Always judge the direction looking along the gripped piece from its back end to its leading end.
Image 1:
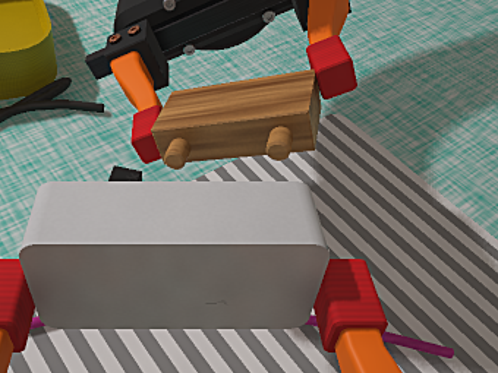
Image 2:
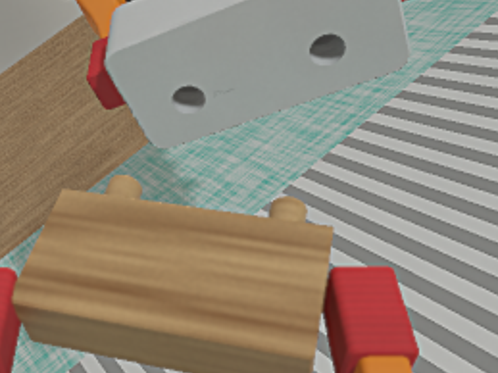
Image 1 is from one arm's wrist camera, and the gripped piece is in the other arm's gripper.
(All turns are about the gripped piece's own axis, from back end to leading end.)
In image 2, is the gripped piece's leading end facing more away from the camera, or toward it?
Away
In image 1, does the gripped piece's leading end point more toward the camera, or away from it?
Toward
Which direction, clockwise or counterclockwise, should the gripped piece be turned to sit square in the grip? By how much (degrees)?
Clockwise, 6°
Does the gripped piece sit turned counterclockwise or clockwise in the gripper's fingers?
Counterclockwise
